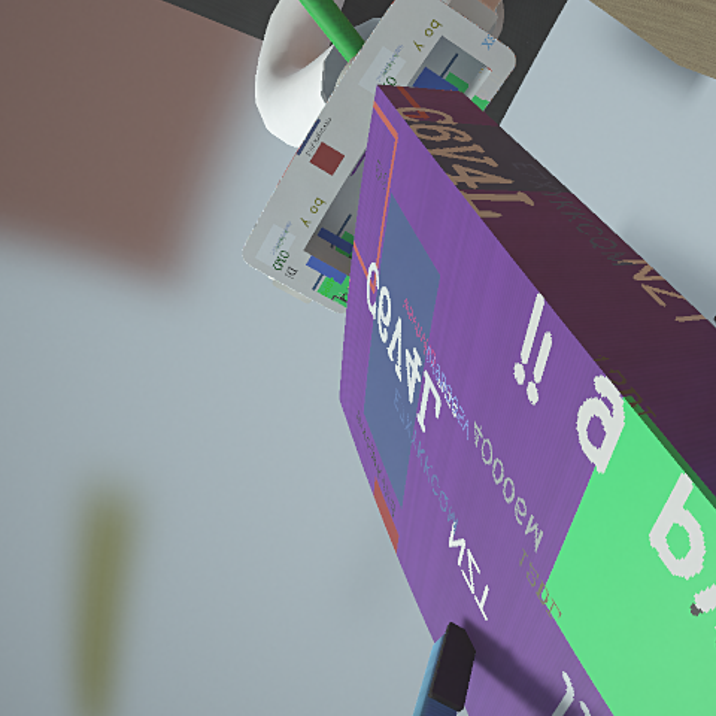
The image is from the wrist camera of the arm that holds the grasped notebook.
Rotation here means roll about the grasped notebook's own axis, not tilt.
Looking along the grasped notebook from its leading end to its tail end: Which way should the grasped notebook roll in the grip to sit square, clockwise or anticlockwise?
anticlockwise
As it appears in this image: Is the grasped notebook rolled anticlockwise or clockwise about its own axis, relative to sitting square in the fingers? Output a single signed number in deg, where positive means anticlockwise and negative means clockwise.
24.8
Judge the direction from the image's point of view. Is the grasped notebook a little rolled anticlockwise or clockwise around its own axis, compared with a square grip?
anticlockwise
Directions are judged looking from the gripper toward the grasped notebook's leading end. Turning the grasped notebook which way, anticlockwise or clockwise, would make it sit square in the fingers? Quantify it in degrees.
24.8° clockwise
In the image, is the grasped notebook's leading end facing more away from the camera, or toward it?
away
